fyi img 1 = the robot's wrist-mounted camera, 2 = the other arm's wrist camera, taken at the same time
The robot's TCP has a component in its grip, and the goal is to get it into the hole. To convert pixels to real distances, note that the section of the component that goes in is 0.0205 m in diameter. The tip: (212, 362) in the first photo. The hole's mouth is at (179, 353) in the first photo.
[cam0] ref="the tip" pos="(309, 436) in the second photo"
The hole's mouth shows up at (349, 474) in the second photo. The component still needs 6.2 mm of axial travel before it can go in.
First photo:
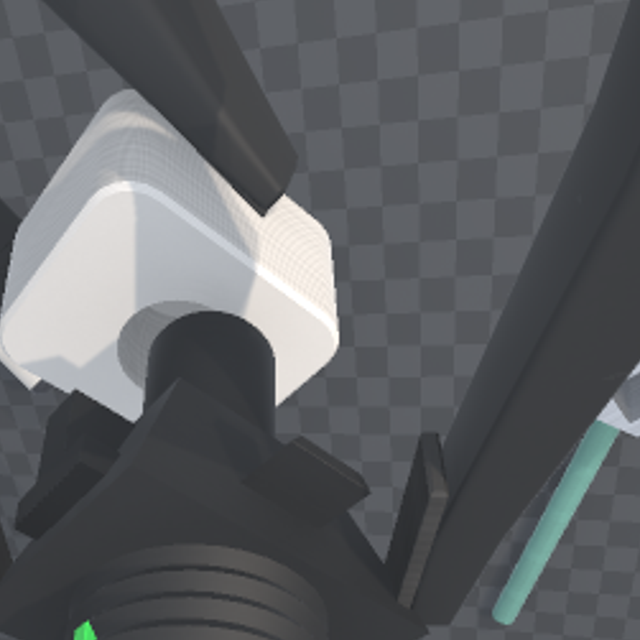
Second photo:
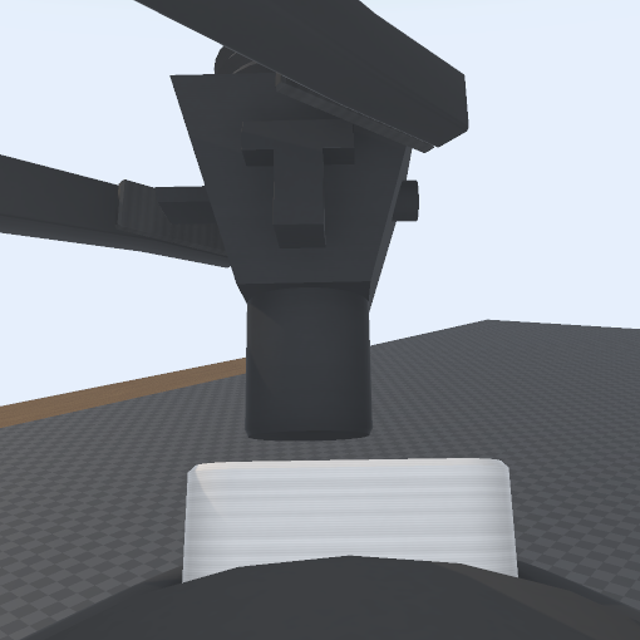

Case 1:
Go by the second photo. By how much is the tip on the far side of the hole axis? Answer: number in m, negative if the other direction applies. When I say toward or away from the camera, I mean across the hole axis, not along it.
0.0021
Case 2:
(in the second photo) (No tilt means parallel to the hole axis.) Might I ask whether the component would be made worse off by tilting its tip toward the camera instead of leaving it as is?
No
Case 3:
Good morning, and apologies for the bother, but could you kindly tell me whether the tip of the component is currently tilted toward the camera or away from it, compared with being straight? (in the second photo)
Away
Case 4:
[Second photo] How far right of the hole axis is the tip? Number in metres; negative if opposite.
-0.0063
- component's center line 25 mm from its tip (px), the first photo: (206, 477)
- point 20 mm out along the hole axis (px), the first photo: (176, 442)
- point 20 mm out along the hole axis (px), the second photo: (346, 349)
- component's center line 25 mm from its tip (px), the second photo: (308, 287)
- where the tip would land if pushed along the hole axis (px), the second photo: (309, 476)
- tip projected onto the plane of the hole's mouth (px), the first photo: (212, 335)
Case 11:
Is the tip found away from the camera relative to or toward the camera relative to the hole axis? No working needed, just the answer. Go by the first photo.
toward
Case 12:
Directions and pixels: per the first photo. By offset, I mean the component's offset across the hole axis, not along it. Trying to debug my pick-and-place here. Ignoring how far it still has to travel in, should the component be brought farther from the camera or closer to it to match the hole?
Farther
